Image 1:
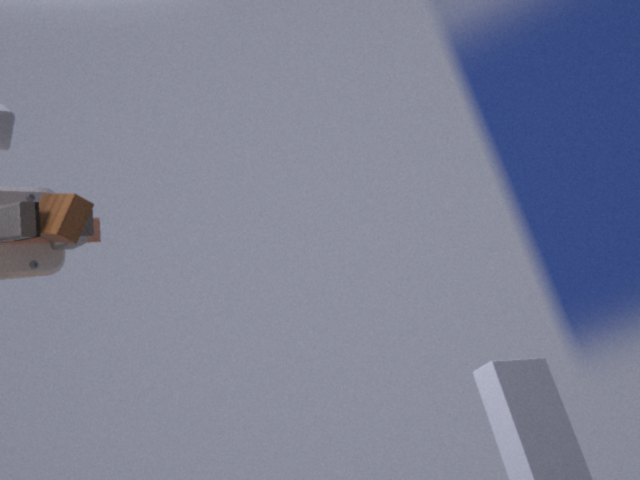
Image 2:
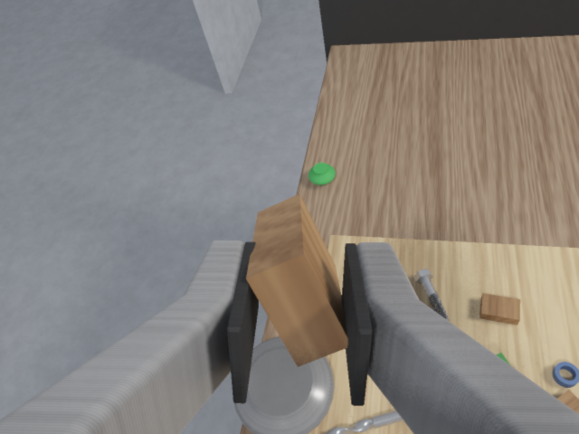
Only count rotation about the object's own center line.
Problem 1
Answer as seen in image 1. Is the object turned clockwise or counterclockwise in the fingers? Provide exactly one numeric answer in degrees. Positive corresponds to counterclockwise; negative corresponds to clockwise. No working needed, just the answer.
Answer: -26
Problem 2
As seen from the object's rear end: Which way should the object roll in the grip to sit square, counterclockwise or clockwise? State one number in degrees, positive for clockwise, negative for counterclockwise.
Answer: 26
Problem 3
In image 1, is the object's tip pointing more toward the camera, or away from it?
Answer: toward
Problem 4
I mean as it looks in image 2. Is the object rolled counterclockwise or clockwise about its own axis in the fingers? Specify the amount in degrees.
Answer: counterclockwise, 26 degrees
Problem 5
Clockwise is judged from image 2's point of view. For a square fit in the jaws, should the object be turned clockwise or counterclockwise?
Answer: clockwise
